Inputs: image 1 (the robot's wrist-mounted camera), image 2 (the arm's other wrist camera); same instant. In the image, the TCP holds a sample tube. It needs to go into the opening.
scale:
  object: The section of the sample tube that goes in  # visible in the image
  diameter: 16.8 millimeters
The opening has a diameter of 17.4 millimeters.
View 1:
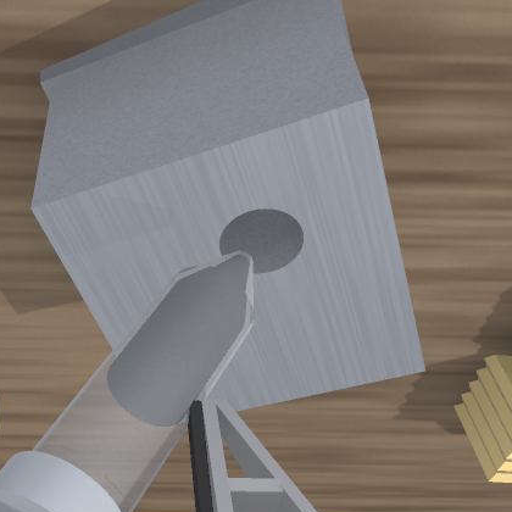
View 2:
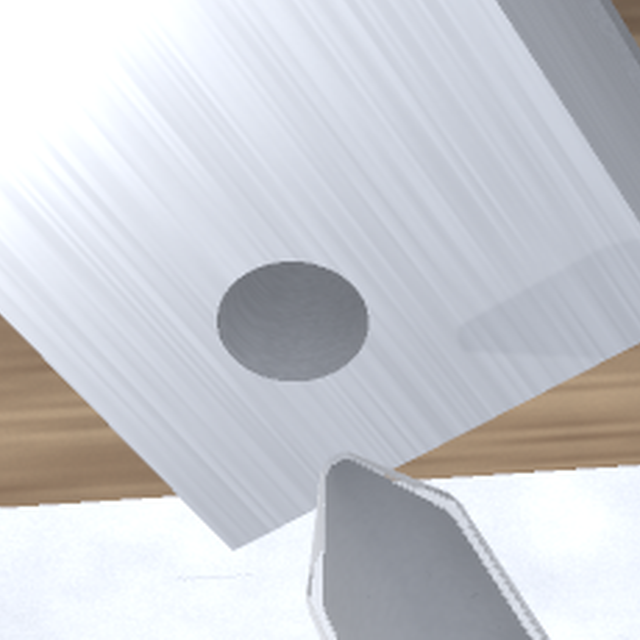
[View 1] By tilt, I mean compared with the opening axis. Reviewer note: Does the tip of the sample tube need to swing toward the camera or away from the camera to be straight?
The tip needs to swing 9° toward the camera.

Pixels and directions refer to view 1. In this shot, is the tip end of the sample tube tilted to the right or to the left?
It's tilted to the right.

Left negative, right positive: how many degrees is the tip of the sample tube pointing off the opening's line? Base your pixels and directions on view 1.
26°

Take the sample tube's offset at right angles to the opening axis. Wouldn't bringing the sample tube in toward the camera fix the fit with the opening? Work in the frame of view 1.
No

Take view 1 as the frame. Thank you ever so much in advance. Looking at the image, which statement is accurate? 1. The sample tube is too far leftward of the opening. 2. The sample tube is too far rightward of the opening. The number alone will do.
1

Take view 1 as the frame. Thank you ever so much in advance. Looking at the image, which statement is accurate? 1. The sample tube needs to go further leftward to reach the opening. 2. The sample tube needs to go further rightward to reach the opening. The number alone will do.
2
